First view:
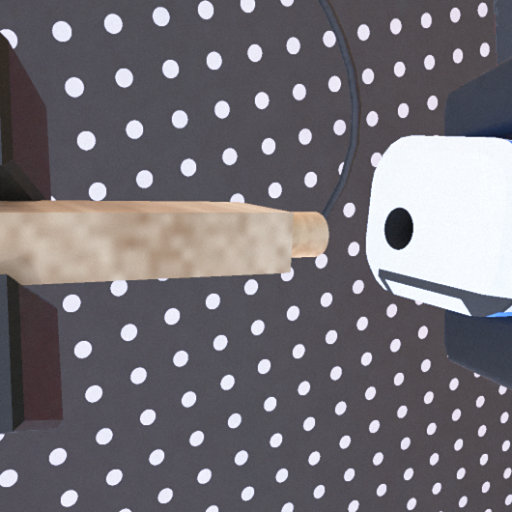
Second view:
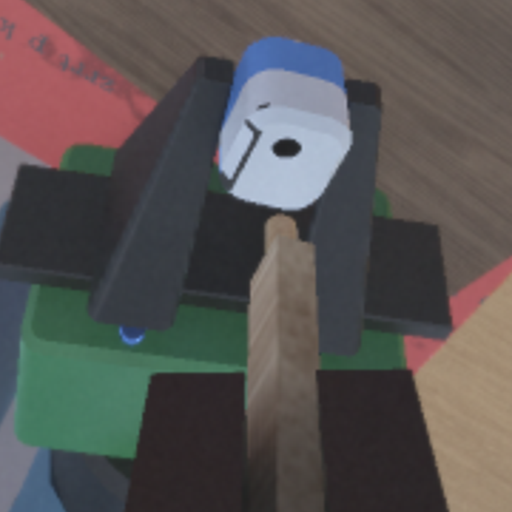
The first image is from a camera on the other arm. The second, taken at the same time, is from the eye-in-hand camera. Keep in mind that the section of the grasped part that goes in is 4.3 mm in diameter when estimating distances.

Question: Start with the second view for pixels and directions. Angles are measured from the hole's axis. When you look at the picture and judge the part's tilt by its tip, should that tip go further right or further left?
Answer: The tip should go further left.

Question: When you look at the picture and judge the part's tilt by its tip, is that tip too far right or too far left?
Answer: The tip is too far right.

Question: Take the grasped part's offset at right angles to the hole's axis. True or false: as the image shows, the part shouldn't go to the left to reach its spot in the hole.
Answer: True

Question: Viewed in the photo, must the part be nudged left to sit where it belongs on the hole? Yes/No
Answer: No

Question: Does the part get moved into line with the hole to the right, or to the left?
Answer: right

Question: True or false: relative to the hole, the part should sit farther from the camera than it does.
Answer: False

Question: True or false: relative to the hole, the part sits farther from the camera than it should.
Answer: True

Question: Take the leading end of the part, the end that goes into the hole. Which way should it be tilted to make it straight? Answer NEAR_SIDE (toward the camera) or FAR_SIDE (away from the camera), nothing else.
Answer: NEAR_SIDE
